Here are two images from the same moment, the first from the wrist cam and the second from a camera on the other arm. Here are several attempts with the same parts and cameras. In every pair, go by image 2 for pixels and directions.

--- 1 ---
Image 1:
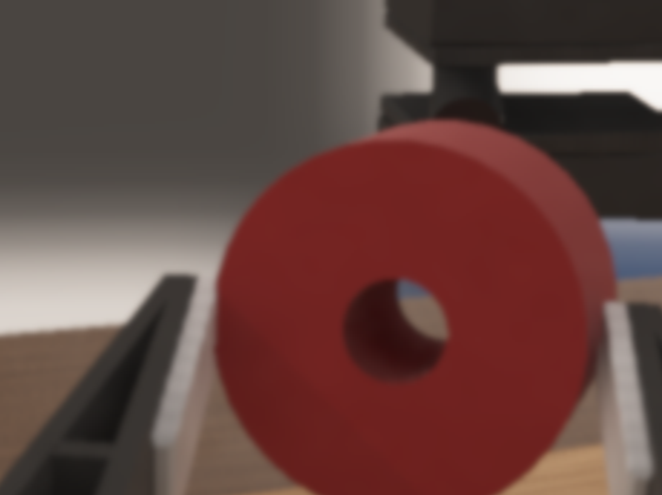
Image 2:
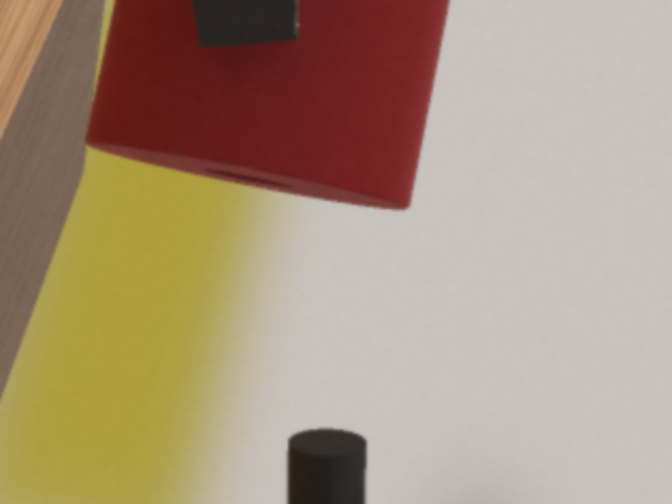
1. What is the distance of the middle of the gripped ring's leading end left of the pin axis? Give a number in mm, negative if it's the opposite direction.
7.2
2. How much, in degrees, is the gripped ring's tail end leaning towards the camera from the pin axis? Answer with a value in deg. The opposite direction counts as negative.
-12
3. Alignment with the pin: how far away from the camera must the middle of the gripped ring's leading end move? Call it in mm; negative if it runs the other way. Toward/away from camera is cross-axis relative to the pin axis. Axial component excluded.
-1.8

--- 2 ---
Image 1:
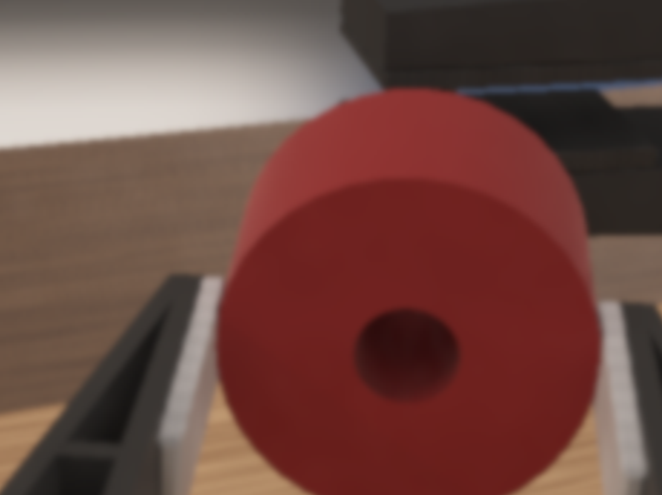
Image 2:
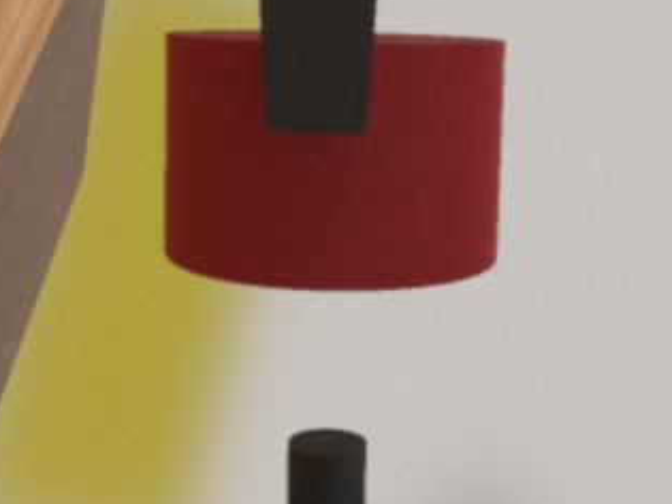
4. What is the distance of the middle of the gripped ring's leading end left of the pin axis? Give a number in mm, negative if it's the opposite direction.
0.0
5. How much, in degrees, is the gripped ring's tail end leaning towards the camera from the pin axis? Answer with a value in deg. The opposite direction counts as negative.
0
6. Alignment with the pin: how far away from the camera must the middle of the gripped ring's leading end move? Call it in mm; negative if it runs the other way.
0.0

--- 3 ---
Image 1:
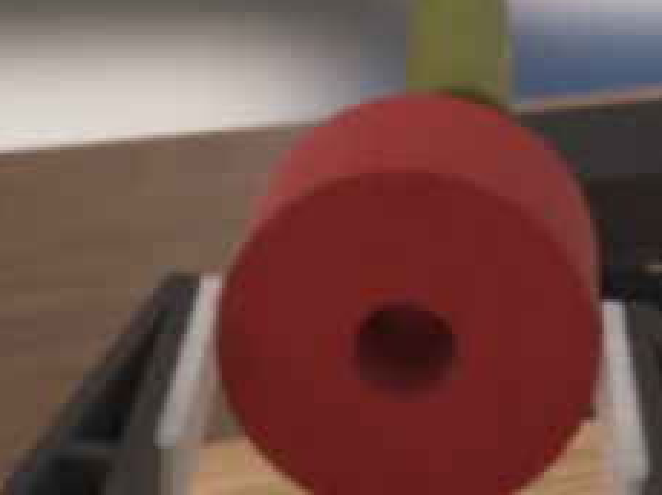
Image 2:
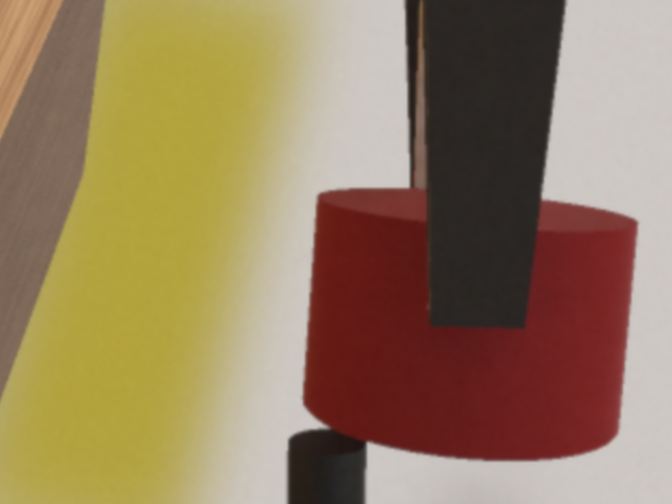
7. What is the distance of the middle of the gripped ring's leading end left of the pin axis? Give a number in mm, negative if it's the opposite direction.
-11.6
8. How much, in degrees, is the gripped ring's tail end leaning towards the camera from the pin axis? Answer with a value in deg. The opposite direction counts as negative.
-3
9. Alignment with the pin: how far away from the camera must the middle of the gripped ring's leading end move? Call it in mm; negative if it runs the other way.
-3.8
